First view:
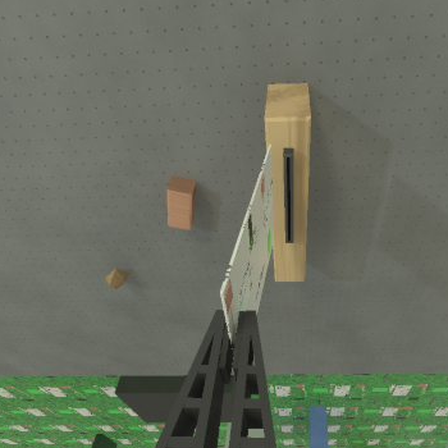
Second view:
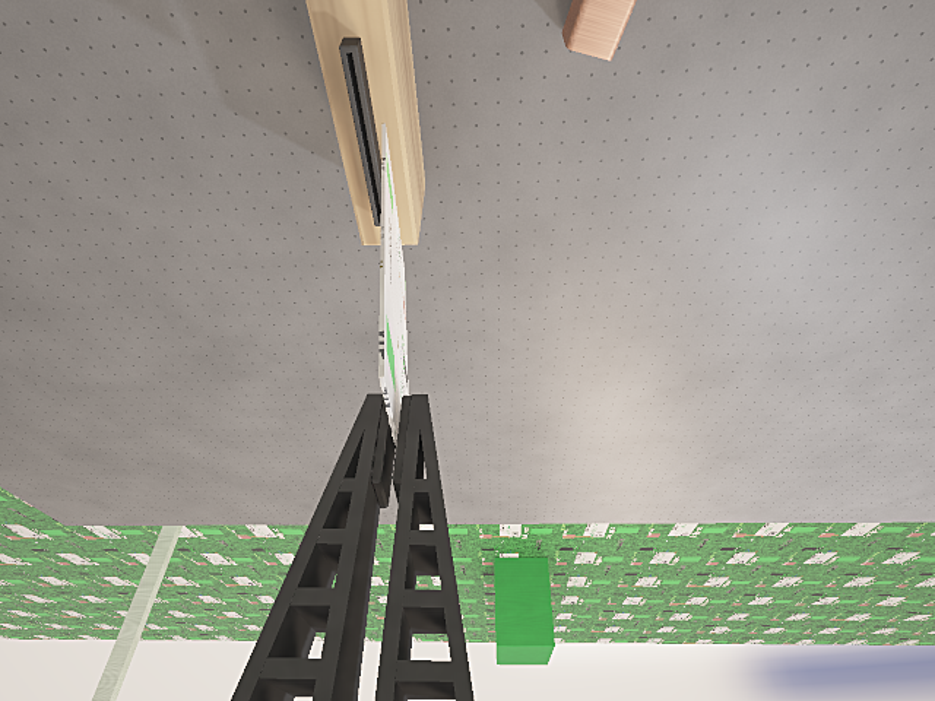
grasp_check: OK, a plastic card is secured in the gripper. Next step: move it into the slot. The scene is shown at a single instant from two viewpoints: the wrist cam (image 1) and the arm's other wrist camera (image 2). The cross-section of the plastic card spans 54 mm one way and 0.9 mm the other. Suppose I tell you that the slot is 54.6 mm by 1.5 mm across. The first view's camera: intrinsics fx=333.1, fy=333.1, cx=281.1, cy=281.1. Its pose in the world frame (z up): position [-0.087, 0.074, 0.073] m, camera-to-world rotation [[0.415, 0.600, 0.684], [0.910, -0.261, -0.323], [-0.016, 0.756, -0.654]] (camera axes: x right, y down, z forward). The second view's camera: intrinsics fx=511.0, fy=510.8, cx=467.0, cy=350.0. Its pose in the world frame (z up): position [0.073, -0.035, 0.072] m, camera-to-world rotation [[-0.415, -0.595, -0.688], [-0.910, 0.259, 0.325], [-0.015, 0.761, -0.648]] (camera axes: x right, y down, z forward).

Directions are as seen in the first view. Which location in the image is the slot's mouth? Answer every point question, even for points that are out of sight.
(288,204)

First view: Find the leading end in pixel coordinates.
(271,197)

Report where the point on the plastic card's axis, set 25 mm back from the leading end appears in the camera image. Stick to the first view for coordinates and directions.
(263,229)

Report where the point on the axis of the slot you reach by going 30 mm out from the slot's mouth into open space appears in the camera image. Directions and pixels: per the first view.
(288,241)

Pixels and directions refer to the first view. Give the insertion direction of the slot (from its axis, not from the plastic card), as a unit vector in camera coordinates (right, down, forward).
[0.02, -0.76, 0.65]

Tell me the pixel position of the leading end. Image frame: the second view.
(394,206)

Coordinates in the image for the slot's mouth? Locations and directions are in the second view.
(366,149)

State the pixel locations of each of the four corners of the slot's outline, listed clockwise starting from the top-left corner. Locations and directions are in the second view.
(346,56), (352,56), (382,220), (378,220)

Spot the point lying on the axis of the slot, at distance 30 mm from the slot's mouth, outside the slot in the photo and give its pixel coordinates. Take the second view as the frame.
(351,204)

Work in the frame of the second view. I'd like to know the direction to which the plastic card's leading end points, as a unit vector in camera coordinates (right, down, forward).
[-0.10, -0.78, 0.62]

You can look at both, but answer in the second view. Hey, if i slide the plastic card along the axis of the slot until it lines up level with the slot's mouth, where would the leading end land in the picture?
(398,185)

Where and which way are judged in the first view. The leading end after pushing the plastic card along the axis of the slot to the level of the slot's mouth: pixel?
(272,184)

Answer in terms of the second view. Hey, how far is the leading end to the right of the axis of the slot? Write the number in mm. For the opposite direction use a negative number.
+12

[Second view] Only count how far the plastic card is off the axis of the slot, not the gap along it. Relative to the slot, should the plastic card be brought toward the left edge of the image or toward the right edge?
It should be brought toward the left edge.

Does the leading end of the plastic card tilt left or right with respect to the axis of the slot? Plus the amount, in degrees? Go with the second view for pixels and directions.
Left, 7°

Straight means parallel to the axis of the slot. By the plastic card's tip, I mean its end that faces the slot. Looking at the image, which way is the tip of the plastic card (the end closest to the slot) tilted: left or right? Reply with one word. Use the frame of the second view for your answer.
left

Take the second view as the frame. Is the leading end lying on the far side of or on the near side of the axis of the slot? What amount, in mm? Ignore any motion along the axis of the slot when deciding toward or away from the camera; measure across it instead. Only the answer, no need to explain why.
Far side, 9 mm

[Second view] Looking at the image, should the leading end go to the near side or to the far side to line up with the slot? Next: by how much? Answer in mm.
Near side, 9 mm

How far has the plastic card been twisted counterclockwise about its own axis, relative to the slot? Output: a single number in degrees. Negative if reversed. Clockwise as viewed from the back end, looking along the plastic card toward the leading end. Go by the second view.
-1

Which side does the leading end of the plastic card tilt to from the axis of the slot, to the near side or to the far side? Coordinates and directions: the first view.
Far side

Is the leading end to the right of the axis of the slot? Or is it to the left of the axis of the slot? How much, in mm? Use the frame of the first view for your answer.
Left, 9 mm

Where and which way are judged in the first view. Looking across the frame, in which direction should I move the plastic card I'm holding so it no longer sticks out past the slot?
To the right.
